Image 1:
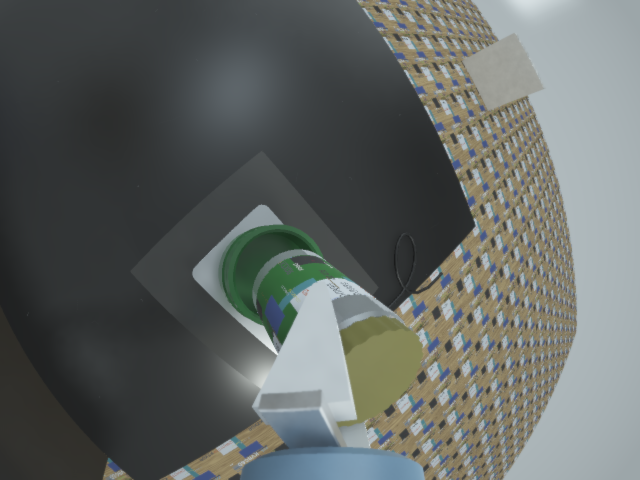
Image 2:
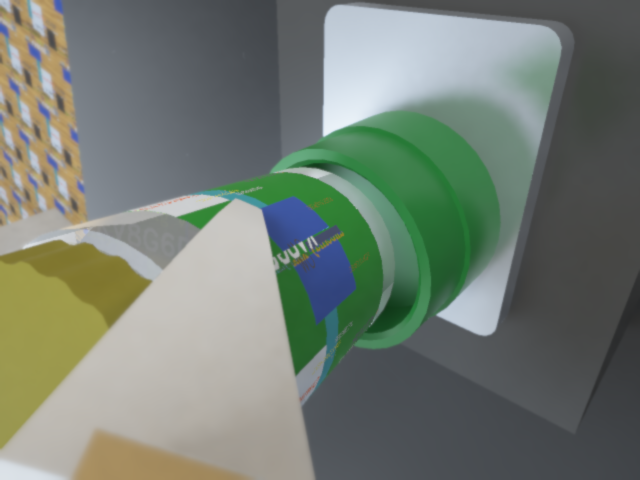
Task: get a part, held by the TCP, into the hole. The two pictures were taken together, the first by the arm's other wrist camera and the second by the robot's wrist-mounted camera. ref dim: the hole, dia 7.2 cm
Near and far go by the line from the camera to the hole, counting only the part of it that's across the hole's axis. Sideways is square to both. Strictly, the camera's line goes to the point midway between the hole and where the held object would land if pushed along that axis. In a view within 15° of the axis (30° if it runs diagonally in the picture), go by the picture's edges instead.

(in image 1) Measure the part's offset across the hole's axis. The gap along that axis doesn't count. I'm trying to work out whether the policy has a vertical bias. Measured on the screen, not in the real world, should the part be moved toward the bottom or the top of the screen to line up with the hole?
Top
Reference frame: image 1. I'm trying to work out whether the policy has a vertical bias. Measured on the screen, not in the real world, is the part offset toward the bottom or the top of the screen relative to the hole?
Bottom
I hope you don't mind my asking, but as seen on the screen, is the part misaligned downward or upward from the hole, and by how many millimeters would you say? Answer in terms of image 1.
Downward, 6.9 mm
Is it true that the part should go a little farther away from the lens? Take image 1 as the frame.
No
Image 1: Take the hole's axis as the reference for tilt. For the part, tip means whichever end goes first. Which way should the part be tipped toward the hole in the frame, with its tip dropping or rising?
dropping
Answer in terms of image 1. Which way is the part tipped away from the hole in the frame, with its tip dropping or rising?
rising
